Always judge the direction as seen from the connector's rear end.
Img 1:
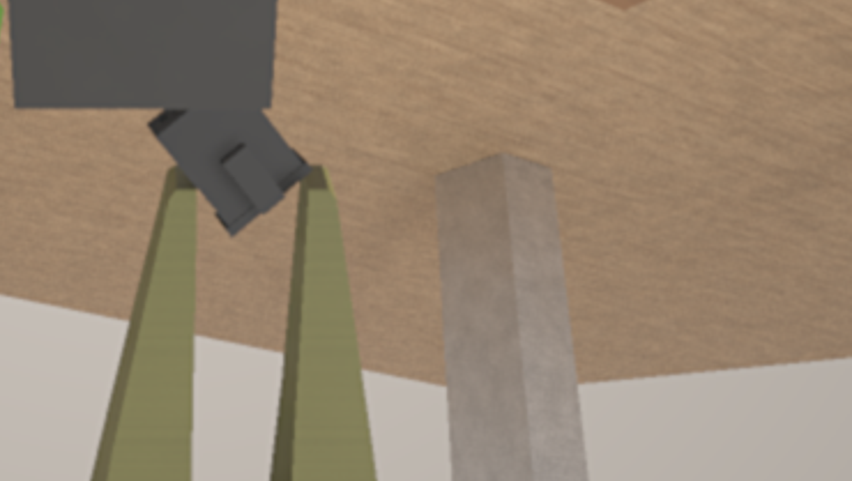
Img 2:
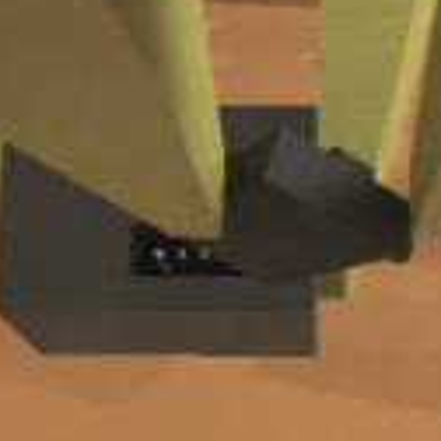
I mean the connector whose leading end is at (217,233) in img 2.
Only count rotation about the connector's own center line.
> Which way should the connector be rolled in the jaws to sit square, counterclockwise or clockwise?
Counterclockwise
